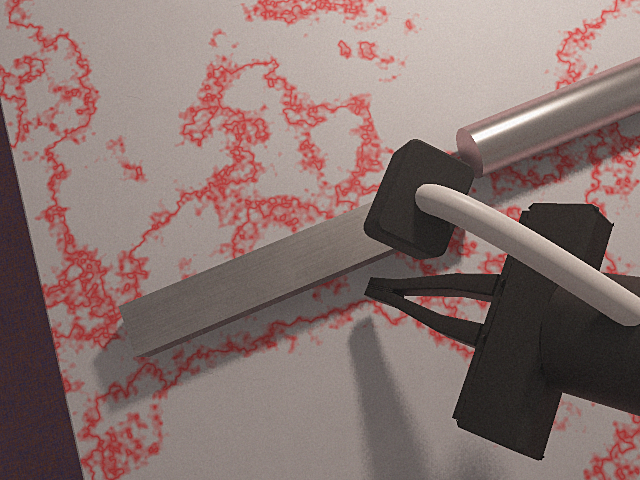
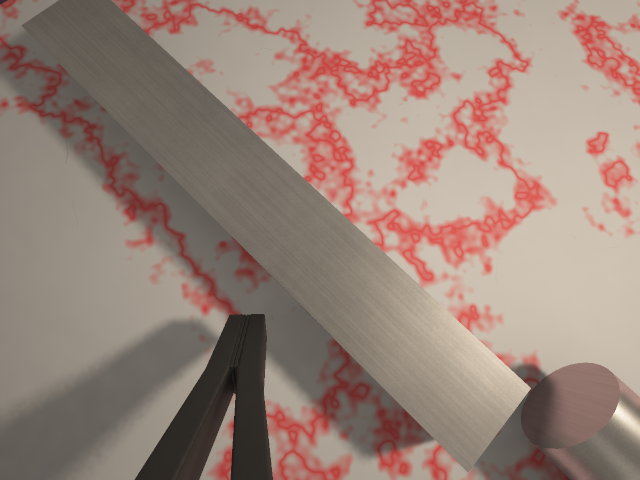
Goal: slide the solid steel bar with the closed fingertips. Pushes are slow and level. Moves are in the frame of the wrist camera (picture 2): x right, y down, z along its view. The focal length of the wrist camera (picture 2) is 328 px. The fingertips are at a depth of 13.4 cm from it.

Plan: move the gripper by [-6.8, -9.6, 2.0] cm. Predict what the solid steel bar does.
It slides along with almost no turn.

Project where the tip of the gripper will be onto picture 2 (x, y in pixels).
[112, 110]

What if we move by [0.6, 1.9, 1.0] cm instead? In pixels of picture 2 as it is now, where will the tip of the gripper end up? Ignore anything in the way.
[266, 364]

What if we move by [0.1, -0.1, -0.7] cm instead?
[246, 330]

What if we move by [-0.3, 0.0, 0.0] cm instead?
[242, 327]
